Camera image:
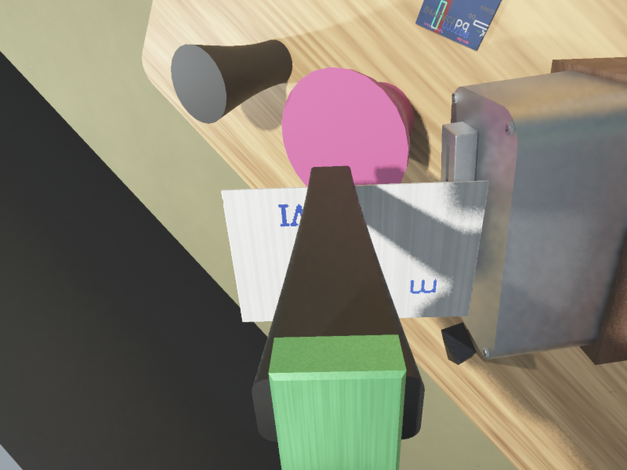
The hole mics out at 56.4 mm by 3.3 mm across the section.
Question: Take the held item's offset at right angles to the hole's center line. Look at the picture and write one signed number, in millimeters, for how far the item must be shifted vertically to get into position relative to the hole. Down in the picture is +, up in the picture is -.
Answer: -19.4 mm
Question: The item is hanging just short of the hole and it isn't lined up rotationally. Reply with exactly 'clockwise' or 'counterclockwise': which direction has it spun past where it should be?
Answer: counterclockwise
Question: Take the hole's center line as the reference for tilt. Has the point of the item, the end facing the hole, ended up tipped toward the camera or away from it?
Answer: Toward the camera
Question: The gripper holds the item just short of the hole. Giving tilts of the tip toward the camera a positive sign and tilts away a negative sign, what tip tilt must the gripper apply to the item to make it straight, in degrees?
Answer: -2°
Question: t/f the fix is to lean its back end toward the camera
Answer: true
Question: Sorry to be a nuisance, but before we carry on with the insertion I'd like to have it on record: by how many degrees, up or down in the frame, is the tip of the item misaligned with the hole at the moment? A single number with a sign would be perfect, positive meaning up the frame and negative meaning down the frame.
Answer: -7°
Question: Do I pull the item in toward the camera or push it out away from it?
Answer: Push it out away from the camera, 34.4 mm.
